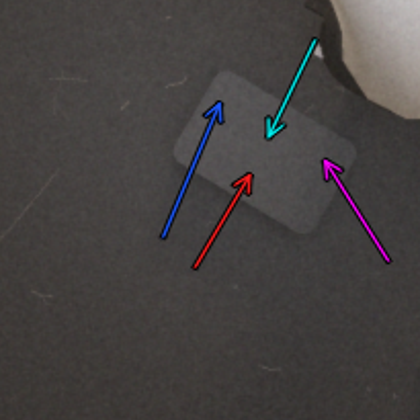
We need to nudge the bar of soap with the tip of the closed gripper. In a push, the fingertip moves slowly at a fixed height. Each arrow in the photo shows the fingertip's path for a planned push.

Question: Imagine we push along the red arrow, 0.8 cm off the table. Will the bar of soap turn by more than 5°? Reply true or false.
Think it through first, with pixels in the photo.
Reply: The push goes from (195, 267) to (249, 175).
In the photo, it goes mostly up.
The center of mass is at (264, 151).
The push's line passes through the center of mass.
Pushing up, through the center of mass, slides it with almost no turn.
Answer: false
